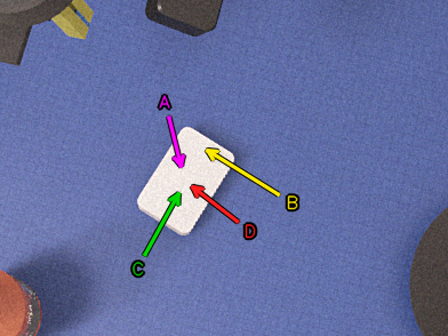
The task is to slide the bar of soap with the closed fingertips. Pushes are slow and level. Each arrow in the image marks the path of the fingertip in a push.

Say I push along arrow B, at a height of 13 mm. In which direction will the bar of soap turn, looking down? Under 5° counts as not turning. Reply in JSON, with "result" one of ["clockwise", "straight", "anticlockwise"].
{"result": "anticlockwise"}

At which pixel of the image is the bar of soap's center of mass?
[185, 181]

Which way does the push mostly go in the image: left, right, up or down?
left

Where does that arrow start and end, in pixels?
From [278, 194] to [207, 150]
